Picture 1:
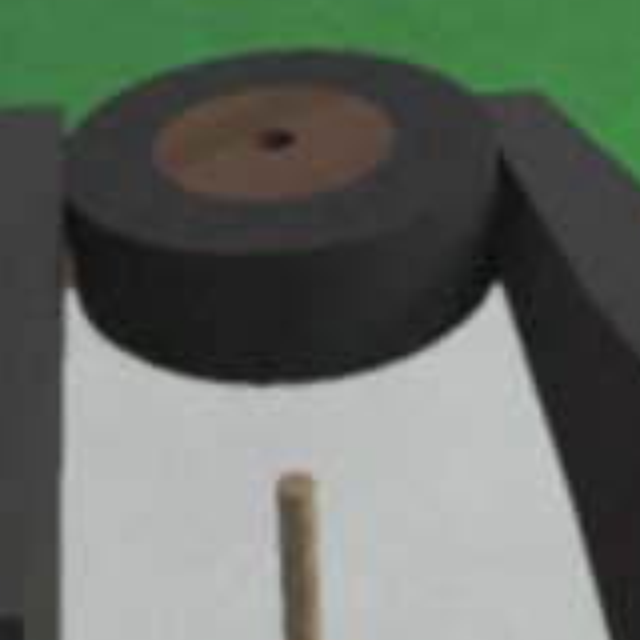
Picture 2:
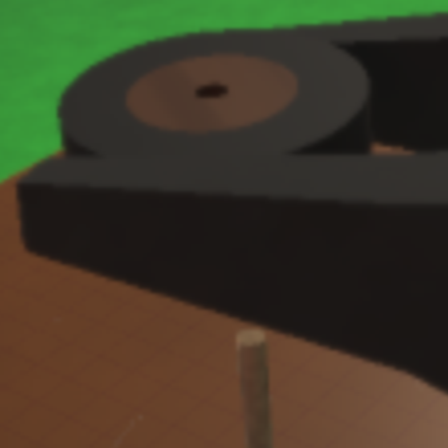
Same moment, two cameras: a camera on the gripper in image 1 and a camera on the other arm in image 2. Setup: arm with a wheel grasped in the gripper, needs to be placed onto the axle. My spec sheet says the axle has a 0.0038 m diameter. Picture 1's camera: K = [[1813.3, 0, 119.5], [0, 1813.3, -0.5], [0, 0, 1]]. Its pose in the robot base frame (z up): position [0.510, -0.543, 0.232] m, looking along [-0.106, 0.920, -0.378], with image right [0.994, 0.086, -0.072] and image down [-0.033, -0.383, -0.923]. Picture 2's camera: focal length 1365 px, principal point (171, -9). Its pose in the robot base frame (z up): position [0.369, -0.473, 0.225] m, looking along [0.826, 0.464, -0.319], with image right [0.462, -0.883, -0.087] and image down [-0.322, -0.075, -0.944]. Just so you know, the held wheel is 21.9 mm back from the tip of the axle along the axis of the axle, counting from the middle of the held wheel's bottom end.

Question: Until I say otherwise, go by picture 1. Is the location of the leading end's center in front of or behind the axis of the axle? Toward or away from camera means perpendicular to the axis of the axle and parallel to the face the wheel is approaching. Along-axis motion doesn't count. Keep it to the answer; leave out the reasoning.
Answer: behind

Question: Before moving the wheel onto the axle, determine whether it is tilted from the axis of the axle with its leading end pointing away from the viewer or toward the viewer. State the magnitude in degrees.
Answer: 0 deg

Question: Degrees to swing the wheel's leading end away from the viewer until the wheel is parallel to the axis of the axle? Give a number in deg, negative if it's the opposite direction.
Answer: 0

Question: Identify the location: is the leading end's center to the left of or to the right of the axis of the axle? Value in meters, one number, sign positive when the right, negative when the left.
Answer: -0.0001
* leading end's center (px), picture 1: (285, 268)
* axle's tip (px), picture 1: (296, 484)
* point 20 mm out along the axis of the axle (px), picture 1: (288, 300)
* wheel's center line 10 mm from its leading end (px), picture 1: (275, 170)
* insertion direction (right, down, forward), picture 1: [0.07, 0.92, 0.38]
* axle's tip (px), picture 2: (250, 337)
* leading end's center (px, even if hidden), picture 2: (221, 184)
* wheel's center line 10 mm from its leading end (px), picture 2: (214, 113)
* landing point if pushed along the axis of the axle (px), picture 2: (234, 334)
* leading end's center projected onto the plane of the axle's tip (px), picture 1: (293, 468)

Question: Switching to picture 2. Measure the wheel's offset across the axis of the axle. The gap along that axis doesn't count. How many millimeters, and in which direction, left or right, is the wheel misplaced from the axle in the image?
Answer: 2.2 mm, left

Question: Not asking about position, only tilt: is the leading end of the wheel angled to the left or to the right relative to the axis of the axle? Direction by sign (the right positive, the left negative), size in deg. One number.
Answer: 1
